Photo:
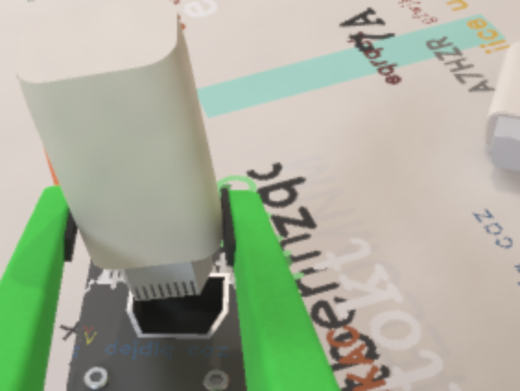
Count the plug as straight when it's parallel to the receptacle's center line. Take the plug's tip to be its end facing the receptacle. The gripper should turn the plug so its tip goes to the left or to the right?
So the tip goes to the left.
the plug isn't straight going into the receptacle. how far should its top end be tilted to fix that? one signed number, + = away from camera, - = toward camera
+3.0°
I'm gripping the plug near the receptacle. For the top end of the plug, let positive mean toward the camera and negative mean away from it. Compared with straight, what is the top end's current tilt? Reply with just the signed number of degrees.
3.0
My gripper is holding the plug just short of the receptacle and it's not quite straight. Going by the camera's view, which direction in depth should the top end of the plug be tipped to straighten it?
Away from the camera
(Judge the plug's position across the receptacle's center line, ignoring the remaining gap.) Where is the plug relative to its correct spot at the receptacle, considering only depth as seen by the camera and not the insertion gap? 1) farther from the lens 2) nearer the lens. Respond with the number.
1
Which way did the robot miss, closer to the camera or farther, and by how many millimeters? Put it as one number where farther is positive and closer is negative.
+1.1 mm
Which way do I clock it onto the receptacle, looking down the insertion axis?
Clockwise
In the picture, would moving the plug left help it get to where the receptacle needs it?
No
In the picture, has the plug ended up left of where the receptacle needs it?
Yes
